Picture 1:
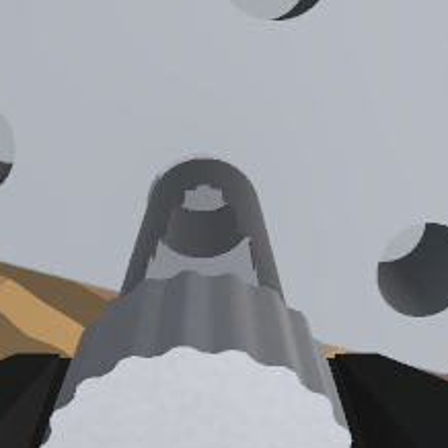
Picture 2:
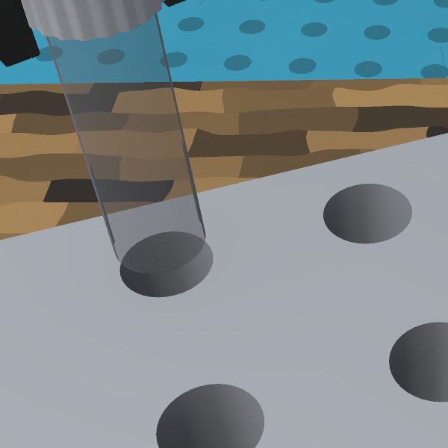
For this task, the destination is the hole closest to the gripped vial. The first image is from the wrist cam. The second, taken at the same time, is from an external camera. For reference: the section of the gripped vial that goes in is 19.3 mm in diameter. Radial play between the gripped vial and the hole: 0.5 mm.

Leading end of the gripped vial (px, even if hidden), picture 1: (204, 210)
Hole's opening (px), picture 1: (201, 207)
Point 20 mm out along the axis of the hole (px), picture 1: (199, 243)
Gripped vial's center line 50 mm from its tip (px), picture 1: (200, 352)
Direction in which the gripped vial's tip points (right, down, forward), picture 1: [0.02, -0.41, 0.91]
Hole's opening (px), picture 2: (166, 263)
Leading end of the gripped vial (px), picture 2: (160, 244)
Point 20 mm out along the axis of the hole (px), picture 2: (148, 194)
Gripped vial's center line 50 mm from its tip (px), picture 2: (105, 39)
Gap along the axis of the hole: 7.2 mm
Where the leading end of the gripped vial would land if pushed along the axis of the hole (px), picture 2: (167, 268)
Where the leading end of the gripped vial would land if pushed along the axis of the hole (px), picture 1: (204, 199)

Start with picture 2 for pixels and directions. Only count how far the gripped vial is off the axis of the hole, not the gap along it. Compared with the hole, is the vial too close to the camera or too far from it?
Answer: Too close

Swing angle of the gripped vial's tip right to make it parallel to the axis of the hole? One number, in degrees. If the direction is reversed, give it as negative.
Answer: 0

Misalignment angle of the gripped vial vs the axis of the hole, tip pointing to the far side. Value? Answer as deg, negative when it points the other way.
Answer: 0

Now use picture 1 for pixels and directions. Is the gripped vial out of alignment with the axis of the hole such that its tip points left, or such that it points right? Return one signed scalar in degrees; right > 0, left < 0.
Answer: 0

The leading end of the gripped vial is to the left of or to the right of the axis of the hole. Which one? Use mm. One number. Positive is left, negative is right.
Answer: -0.5
